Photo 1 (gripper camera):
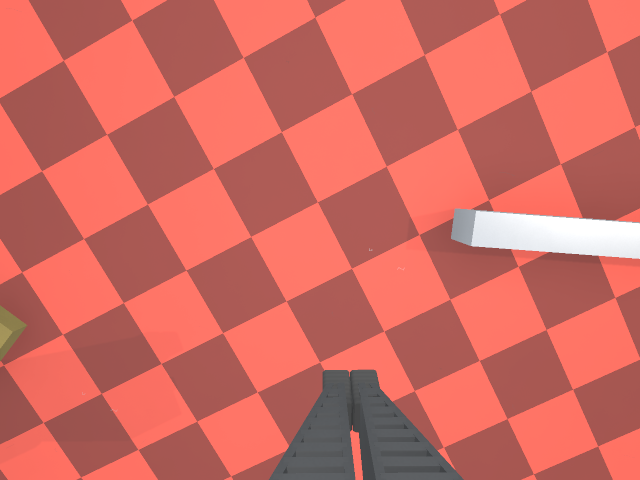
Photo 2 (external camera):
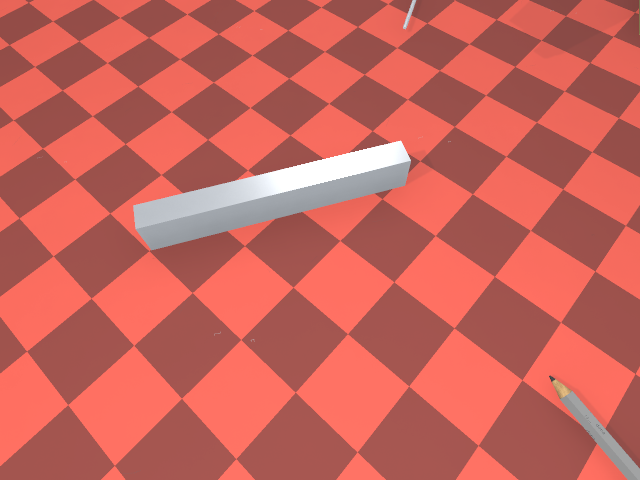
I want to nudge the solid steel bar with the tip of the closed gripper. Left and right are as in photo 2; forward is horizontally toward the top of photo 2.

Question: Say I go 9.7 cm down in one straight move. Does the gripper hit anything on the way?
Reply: No.
